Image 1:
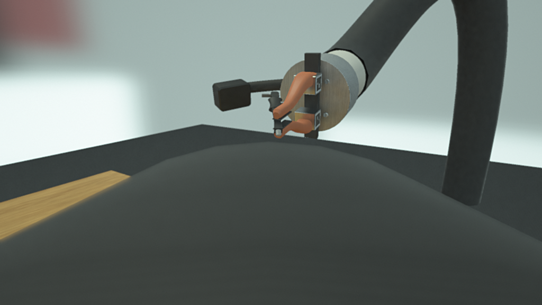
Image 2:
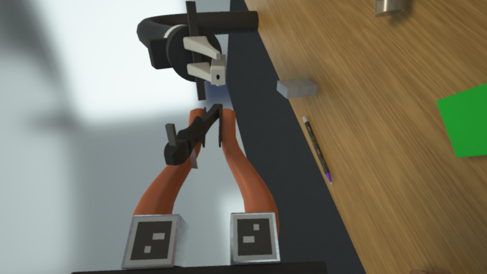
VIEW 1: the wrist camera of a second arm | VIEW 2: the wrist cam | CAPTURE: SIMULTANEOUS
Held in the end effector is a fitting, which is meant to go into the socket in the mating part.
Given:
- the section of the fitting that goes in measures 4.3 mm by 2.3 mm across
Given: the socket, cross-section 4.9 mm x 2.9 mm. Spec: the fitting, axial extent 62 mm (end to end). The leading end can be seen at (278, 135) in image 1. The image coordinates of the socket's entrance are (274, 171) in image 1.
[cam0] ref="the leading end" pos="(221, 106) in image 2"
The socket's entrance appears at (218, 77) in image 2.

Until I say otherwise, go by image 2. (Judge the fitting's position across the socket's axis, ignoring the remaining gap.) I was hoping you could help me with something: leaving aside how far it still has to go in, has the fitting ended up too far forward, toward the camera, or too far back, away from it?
forward

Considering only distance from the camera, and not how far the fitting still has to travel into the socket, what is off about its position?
It is too close to the camera

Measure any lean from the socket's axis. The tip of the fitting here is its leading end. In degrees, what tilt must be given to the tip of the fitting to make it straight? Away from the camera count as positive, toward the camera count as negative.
-10°

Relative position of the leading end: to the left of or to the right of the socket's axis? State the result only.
right

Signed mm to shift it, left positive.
4.0 mm

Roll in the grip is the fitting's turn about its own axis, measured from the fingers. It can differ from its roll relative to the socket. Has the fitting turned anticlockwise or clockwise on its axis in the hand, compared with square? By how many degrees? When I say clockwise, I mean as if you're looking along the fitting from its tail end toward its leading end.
Unclear from this view: probably between 1° clockwise and 35° anticlockwise. I'd look again from closer, or from another side.

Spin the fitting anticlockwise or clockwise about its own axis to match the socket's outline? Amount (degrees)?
Can't tell exactly from this view: somewhere between 17° clockwise and 19° anticlockwise. I'd look again from closer, or from another side.
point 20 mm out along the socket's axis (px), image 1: (279, 154)
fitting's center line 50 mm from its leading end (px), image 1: (275, 100)
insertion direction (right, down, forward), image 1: [-0.17, 0.46, -0.87]
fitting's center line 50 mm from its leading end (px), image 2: (184, 144)
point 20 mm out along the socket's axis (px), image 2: (217, 87)
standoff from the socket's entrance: 60.2 mm
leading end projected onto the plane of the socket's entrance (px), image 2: (223, 70)
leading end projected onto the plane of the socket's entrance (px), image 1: (264, 177)
